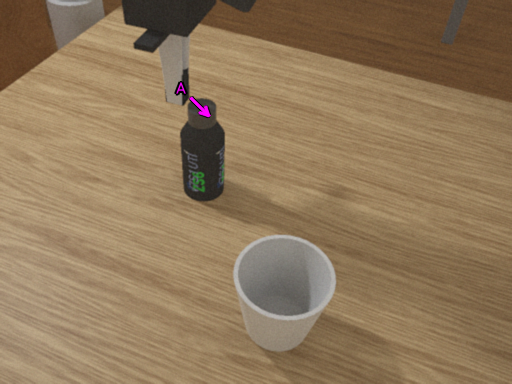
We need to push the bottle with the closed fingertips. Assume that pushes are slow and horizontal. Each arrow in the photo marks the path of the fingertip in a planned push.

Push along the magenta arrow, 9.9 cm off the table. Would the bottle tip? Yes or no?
Yes
